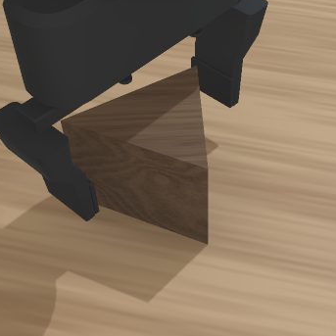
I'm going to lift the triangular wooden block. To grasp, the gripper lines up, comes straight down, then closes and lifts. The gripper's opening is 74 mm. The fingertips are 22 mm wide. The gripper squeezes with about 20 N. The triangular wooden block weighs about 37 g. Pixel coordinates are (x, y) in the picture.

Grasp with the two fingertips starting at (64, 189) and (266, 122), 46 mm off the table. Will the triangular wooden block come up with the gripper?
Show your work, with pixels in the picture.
Way in: clear.
Between the pads: nothing. They close 2 mm short of it.
Answer: No
